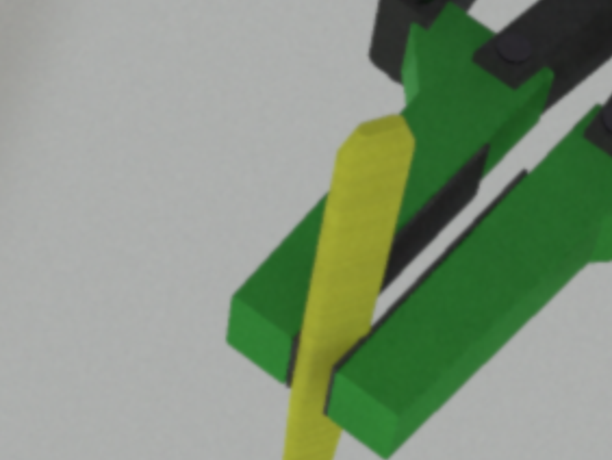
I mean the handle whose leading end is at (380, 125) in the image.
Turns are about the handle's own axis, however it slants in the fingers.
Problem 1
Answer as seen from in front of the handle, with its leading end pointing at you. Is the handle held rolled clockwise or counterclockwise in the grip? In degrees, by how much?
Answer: 28.0° clockwise

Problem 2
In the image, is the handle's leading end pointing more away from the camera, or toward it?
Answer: Toward
